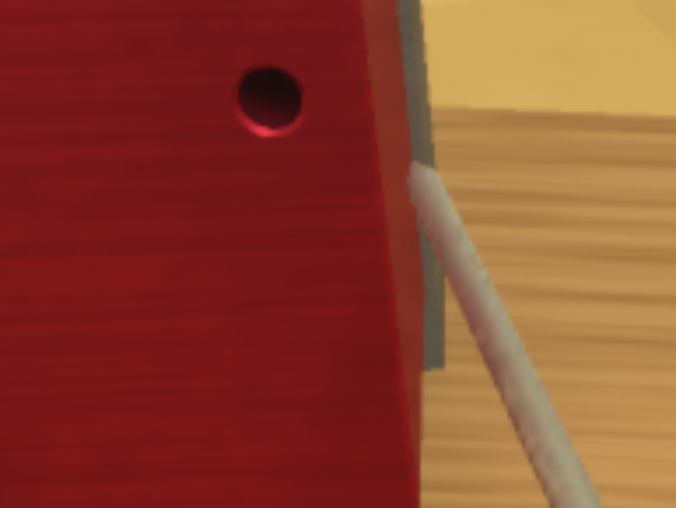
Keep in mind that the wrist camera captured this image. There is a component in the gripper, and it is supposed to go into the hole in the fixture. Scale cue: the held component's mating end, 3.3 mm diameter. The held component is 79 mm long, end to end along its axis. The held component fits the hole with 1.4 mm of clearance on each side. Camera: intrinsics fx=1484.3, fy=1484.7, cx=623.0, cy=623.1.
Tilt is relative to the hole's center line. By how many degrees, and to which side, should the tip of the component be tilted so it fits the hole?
11° to the right
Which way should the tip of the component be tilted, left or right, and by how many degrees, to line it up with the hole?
Right, 11 degrees
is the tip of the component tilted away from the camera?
yes
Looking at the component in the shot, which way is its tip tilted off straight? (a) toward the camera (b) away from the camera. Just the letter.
b
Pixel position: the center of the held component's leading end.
(413, 163)
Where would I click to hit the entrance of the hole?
(269, 101)
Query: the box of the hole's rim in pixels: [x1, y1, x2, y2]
[237, 70, 301, 131]
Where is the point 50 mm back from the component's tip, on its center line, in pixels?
(548, 448)
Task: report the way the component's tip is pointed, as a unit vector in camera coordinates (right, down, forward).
[-0.29, -0.62, 0.73]
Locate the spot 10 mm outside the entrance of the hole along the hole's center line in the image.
(259, 146)
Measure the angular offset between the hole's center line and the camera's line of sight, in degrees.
24 deg
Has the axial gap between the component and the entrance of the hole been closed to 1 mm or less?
no
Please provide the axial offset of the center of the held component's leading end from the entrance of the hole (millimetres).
7 mm
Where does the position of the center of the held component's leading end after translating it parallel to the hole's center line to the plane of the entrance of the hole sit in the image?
(415, 129)
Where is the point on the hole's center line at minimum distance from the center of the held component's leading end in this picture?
(262, 134)
